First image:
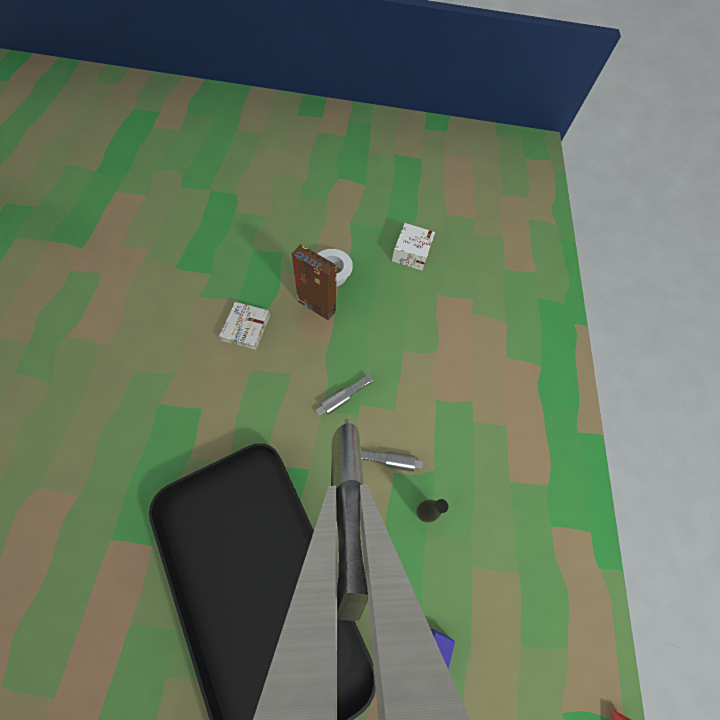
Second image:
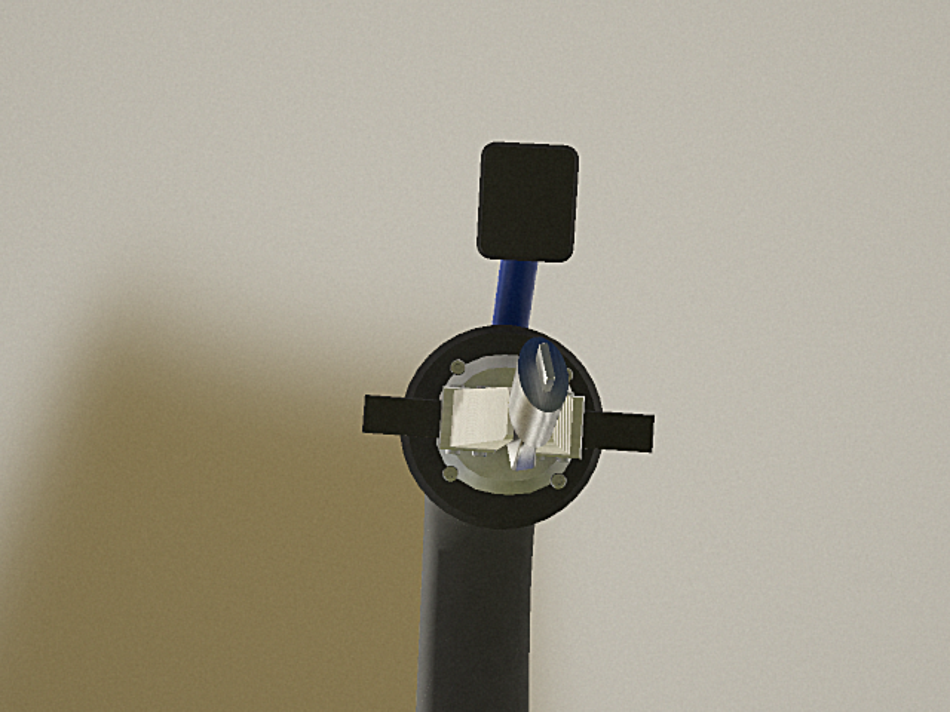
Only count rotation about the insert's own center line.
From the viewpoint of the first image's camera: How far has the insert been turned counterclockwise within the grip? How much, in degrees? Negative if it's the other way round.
-13.9

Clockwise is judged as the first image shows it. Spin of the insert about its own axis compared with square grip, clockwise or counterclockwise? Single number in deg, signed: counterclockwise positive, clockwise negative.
-13.9

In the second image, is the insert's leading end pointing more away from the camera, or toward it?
toward
